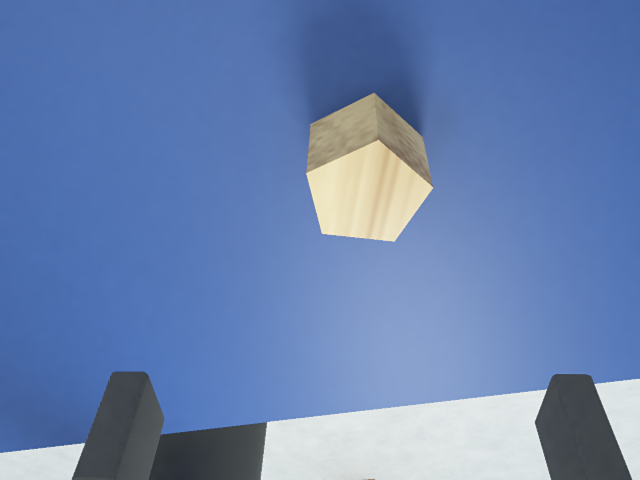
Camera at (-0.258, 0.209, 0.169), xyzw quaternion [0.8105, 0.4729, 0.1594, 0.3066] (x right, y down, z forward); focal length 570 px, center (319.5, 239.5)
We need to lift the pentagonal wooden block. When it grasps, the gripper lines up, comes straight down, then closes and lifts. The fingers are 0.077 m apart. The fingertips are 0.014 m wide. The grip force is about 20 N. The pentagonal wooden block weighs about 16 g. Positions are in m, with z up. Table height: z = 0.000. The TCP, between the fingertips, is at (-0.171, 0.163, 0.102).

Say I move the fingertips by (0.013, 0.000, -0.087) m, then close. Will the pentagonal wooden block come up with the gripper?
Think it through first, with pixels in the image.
Open fingertips: (248, 193) and (483, 191)
Their height above the table: 0.015 m
Way in: clear.
The fingers overlap it by 0.014 m from their tips.
Width at the pads: 0.033 m
Once gripped, the pads press on it about 20° from head-on.
Weight: about 16 g
Center of mass: (365, 170), 0.009 m horizontally from the middle of where it's gripped
The pads can hold that.
Answer: Yes.
